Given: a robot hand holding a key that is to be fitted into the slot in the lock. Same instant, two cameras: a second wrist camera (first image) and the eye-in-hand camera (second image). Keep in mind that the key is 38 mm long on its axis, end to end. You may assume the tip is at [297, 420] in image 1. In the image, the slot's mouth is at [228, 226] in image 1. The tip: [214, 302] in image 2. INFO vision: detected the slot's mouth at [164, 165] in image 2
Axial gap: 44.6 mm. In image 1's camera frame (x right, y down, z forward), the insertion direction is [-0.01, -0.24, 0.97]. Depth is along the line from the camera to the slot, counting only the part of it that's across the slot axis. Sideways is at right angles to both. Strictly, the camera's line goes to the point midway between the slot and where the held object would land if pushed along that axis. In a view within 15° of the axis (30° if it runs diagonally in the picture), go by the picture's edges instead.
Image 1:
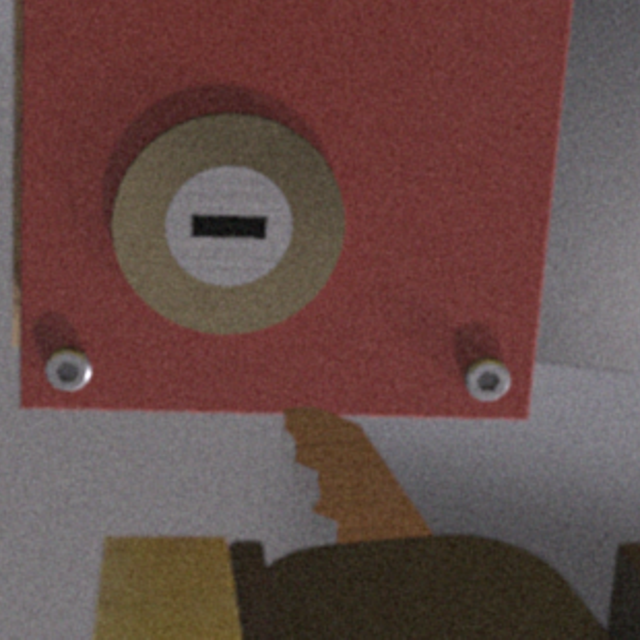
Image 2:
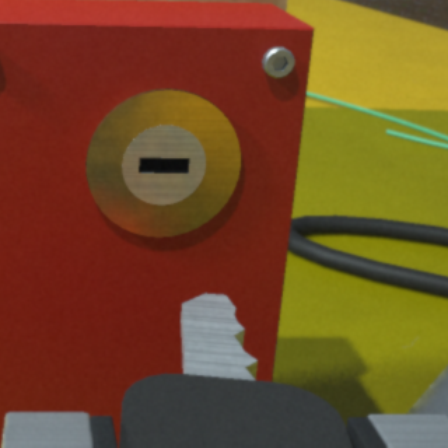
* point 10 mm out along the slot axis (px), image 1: [234, 260]
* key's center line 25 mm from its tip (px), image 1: [418, 626]
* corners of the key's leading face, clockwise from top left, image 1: [283, 408], [312, 406], [310, 431], [282, 433]
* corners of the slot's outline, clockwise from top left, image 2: [139, 157], [189, 158], [188, 173], [138, 173]
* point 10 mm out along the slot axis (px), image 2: [176, 188]
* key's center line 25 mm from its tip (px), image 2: [231, 433]
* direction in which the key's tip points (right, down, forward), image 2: [0.12, -0.26, 0.96]
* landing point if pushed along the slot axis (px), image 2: [147, 168]
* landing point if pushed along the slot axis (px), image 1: [253, 221]
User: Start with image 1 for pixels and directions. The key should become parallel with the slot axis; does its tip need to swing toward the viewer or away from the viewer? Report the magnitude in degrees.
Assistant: away, 3°
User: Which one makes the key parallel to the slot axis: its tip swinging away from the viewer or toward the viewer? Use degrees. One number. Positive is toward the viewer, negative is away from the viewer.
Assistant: -3
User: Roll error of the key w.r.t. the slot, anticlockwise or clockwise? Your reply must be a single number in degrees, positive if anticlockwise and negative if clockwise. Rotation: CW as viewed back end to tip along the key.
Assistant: 0
